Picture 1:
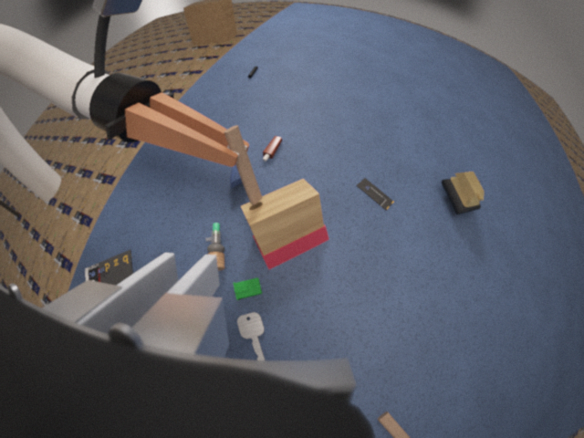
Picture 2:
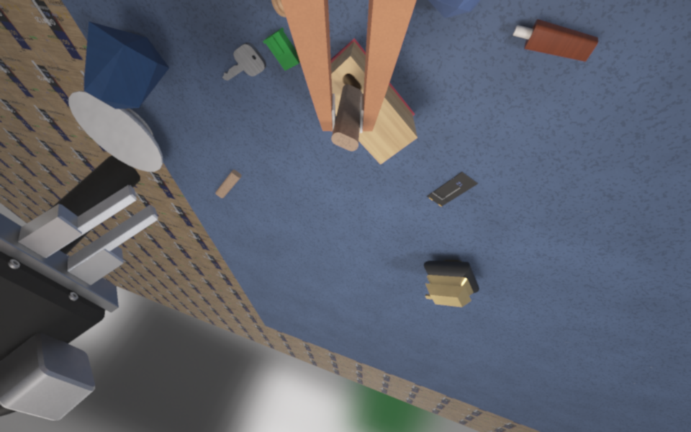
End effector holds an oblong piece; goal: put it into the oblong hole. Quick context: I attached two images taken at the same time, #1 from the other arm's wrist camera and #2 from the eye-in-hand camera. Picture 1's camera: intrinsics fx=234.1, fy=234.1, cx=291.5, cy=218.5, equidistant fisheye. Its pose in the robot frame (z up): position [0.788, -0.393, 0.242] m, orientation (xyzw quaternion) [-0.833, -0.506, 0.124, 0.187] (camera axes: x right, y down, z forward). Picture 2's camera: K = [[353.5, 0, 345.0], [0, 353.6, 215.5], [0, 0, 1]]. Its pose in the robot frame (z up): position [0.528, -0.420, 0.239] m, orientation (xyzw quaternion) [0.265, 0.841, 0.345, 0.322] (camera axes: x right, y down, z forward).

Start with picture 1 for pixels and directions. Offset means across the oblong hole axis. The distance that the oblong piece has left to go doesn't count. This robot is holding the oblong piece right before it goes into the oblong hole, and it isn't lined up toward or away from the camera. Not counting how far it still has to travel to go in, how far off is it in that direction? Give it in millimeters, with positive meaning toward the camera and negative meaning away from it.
+1 mm
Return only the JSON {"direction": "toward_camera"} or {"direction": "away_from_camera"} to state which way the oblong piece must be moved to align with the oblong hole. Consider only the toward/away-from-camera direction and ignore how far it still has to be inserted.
{"direction": "away_from_camera"}
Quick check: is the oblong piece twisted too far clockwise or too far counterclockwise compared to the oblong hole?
counterclockwise
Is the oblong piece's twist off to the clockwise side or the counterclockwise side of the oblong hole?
counterclockwise
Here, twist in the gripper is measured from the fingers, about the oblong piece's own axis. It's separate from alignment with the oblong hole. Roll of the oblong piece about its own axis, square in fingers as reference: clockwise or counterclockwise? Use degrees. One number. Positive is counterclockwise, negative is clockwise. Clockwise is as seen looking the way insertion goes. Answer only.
-24
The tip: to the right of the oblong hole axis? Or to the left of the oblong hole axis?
Right
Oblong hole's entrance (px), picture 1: [255, 206]
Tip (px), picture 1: [256, 200]
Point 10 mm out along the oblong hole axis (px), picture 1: [252, 198]
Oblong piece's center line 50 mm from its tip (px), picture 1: [239, 154]
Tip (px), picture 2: [352, 91]
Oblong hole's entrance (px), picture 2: [352, 83]
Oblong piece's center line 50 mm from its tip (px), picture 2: [347, 122]
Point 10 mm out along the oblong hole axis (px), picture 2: [351, 88]
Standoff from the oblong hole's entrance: 7 mm
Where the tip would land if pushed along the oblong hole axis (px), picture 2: [352, 88]
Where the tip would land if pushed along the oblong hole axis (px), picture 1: [258, 205]
